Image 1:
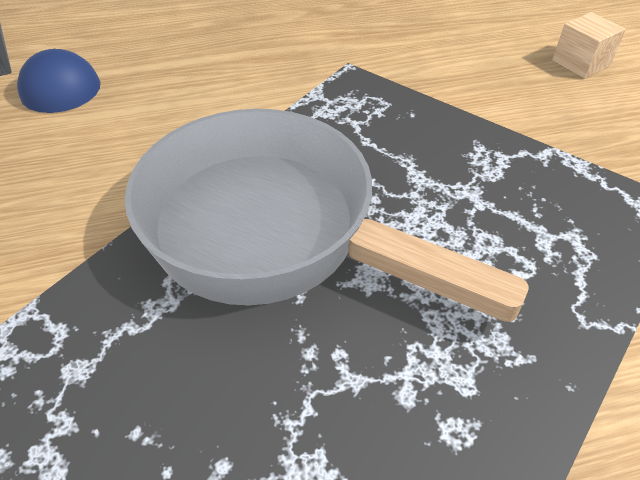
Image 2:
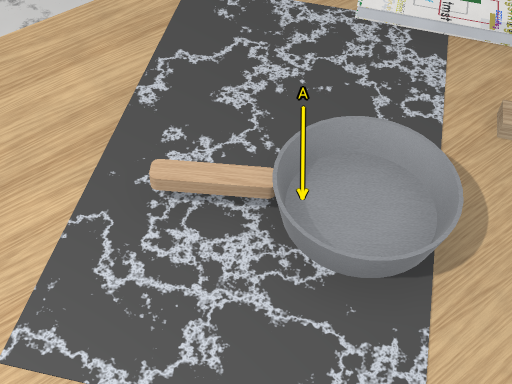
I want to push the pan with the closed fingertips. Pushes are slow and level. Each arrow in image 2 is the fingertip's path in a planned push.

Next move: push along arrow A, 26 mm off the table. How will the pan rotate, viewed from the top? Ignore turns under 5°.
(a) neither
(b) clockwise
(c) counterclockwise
c
